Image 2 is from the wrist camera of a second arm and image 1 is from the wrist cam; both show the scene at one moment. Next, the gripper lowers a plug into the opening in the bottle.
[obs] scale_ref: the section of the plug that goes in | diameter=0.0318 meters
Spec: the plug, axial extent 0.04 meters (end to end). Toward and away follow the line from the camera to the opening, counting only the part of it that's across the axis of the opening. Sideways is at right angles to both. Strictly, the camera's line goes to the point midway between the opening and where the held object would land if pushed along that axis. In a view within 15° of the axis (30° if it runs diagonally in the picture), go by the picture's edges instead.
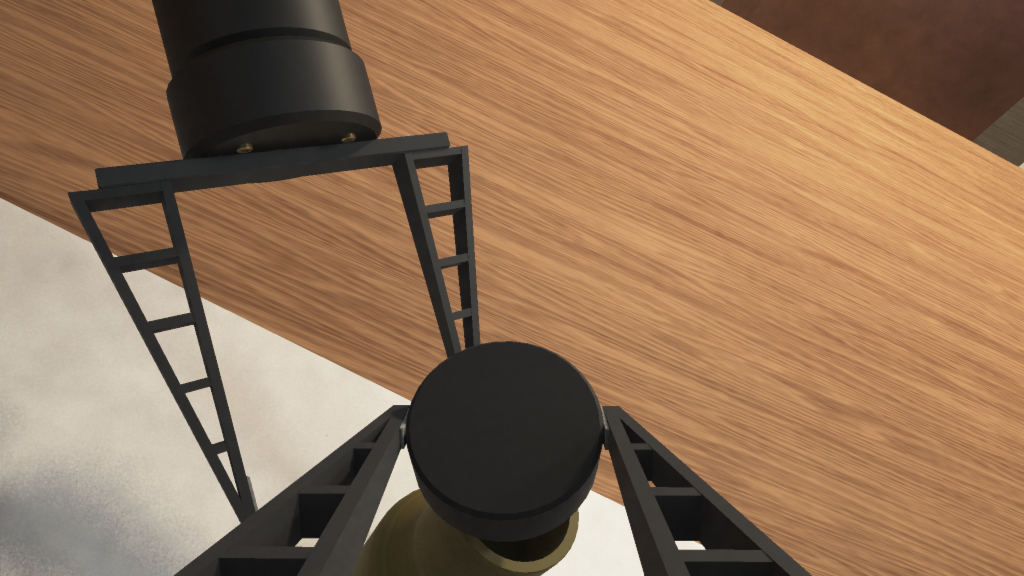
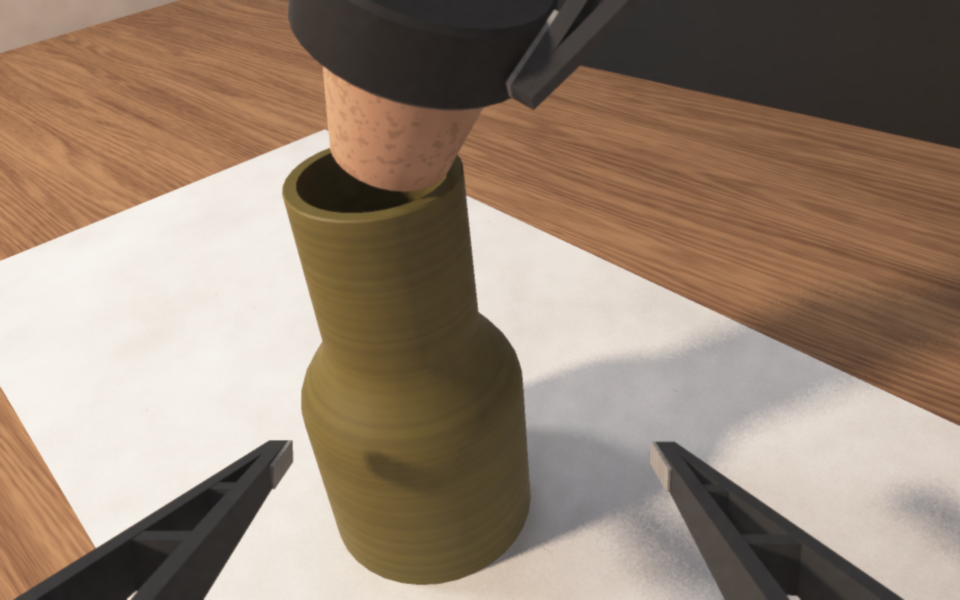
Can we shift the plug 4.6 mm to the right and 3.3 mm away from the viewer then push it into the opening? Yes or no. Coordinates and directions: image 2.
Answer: No. That move goes the wrong way. Swing the plug's rear end 17° to the left and 15° away from the viewer, pivoting on its leading end. Shift the plug 4.6 mm to the left and 3.3 mm away from the viewer. Then slide it straight in.
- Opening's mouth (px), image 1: (517,501)
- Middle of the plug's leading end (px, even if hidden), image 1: (507,491)
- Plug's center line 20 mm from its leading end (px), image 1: (506,459)
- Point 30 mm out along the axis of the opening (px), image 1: (563,457)
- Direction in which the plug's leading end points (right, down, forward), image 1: [0.01, 0.64, 0.77]
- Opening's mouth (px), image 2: (372,173)
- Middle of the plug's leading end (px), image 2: (390,150)
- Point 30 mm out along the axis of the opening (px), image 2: (345,29)
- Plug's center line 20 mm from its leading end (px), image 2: (409,64)
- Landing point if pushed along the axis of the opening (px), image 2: (395,177)
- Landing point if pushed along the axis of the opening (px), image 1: (499,500)
